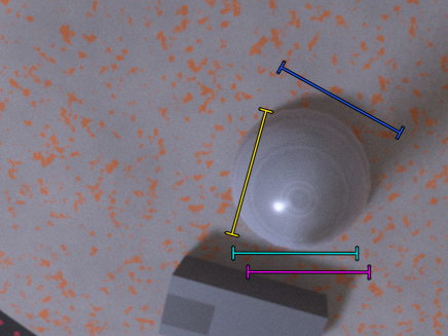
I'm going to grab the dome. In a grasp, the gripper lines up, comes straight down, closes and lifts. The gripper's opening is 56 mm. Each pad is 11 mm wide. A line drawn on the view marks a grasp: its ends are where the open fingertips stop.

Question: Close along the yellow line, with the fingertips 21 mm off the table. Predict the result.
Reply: It slips out as the fingers close.
